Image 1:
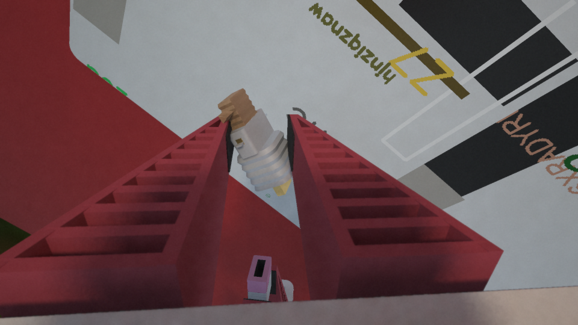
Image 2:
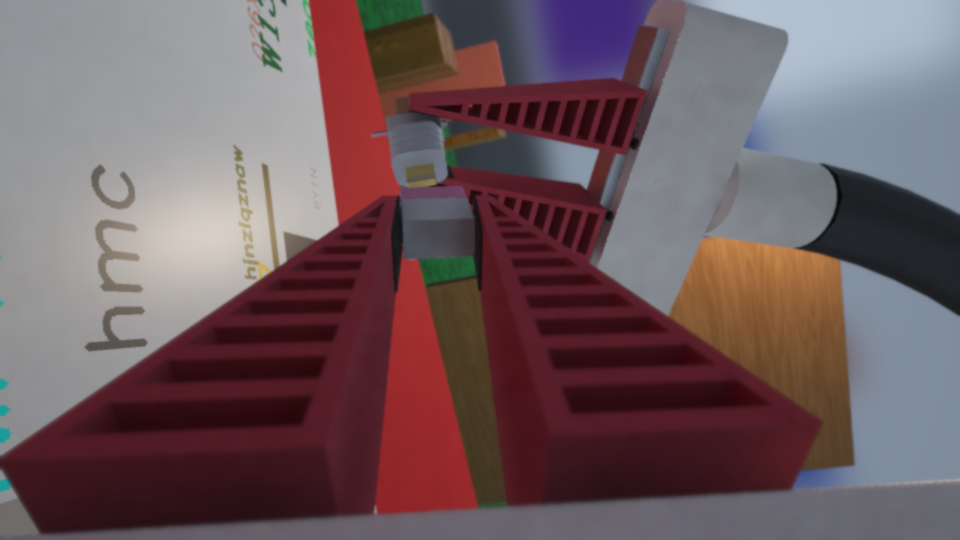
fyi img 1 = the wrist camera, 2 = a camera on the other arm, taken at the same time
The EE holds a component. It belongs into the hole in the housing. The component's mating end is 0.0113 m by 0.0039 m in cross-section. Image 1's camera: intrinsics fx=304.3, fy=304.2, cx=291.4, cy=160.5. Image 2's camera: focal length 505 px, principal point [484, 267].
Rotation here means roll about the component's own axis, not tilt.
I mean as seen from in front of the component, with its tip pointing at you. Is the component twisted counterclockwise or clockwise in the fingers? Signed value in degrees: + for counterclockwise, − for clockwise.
22.7

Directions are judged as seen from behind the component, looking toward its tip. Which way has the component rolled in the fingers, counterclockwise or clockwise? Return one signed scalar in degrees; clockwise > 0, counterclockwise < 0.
22.7

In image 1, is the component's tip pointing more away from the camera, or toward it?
Away

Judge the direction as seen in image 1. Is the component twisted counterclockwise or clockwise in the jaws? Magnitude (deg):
22.7 deg clockwise
